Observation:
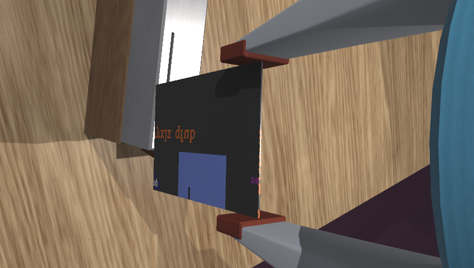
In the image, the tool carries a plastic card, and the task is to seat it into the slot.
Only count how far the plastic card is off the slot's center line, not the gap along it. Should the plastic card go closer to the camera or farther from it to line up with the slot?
Farther
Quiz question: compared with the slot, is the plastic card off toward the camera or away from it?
Toward it
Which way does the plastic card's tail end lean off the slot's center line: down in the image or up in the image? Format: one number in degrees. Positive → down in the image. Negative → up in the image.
-5.7
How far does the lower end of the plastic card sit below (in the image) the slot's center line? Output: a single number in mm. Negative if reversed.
+28.7
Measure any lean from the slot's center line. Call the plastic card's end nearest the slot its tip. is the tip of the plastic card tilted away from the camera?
yes
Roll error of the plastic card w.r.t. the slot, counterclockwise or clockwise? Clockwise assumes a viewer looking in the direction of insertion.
Counterclockwise
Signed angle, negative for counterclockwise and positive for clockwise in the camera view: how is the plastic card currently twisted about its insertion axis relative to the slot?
-2.0°
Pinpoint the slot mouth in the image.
(167, 83)
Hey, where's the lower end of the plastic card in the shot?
(155, 137)
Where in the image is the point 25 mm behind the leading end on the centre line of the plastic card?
(177, 137)
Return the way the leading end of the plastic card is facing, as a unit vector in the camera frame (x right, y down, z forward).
[-0.59, 0.00, 0.81]
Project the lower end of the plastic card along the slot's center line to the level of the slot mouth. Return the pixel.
(149, 135)
